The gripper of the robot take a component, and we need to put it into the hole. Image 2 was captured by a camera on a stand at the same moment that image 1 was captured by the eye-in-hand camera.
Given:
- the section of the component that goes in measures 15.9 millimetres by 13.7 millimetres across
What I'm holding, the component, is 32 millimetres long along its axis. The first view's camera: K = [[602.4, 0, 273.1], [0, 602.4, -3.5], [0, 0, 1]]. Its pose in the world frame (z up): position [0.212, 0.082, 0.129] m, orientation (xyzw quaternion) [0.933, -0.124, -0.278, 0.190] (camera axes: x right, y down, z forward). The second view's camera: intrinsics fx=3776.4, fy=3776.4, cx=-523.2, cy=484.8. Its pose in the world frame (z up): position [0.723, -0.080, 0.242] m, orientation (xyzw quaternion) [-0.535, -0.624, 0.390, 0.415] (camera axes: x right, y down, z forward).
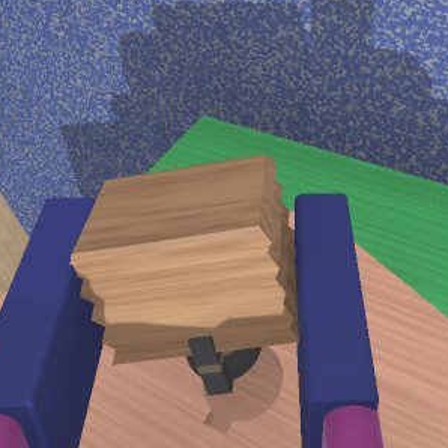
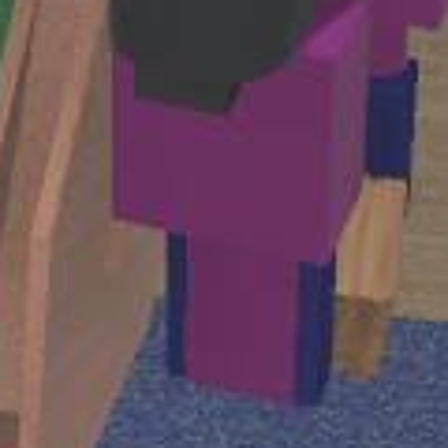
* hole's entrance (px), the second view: (114,246)

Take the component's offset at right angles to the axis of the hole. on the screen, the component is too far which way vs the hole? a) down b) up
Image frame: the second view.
b
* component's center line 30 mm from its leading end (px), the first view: (179,213)
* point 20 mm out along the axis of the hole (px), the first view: (230,304)

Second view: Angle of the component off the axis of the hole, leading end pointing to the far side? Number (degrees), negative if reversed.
-9.1
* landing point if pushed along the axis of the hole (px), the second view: (117,232)
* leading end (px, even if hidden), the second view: (185,246)
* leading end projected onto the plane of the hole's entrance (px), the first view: (235,387)
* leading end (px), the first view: (228,348)
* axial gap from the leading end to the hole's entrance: 11.0 mm

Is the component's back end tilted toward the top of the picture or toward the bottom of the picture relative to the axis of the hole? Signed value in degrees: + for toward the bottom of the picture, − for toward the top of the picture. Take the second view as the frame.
-2.6

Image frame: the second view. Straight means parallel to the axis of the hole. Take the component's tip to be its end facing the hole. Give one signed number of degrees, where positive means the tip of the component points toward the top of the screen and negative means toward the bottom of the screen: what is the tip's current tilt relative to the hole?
-2.6
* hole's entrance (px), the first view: (242,377)
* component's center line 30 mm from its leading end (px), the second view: (376,276)
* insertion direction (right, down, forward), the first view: [0.08, 0.89, 0.44]

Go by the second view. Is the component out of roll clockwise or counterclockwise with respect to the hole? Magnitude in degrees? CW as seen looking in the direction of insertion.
counterclockwise, 26.4 degrees

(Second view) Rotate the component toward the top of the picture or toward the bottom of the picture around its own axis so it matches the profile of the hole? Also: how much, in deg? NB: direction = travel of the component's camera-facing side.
up, 26.4 degrees
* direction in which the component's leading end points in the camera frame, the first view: [0.22, 0.90, 0.36]
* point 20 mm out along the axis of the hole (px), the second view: (238,271)

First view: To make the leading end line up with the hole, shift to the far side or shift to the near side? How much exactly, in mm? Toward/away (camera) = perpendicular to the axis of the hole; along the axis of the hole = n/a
far side, 1.4 mm
